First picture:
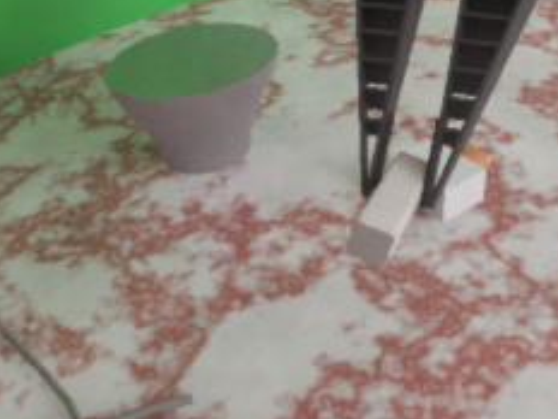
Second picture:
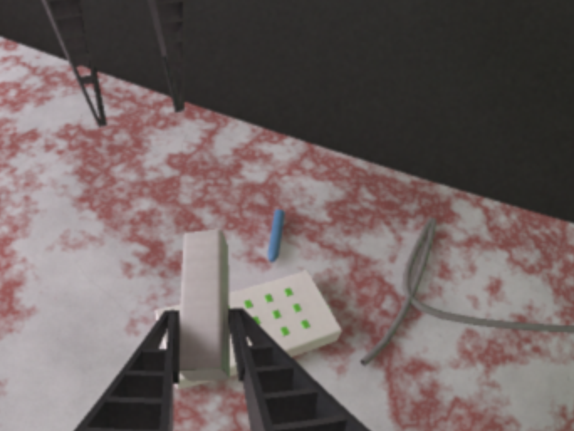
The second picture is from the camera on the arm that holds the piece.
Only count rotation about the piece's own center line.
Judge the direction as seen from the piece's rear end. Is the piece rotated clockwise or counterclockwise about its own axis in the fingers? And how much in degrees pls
counterclockwise, 14 deg

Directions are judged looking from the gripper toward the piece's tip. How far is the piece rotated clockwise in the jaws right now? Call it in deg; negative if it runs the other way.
-14
